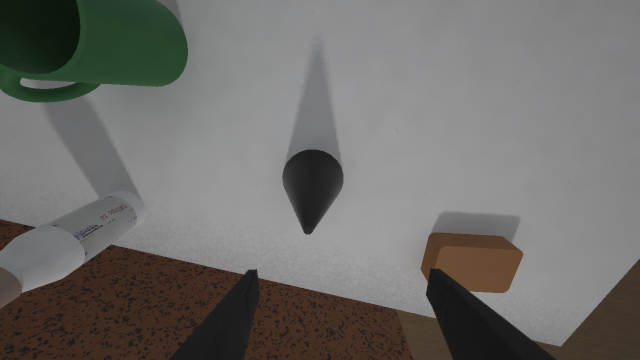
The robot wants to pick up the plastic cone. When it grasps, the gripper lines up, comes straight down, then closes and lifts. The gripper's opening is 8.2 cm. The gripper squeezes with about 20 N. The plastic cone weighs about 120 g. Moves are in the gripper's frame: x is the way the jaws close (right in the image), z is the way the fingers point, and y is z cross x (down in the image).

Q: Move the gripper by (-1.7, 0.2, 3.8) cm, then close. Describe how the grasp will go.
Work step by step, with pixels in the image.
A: Open fingertips: (246, 241) and (375, 240)
Their height above the table: 11.3 cm
Way in: clear.
Between the pads: nothing. They close 1.0 cm short of it.
Answer: The fingers miss it, and close on air.

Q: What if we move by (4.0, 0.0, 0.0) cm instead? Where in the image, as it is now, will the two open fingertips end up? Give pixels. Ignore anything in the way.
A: (340, 282) and (510, 281)

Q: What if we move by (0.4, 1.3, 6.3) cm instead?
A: (286, 234) and (395, 233)

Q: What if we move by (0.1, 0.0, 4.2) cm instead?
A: (276, 234) and (401, 234)

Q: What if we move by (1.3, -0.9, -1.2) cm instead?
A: (279, 286) and (472, 285)

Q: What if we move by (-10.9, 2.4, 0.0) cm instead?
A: (55, 319) and (211, 319)

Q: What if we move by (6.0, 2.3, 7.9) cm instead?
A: (356, 233) and (455, 232)

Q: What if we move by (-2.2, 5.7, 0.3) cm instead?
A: (231, 357) and (373, 357)
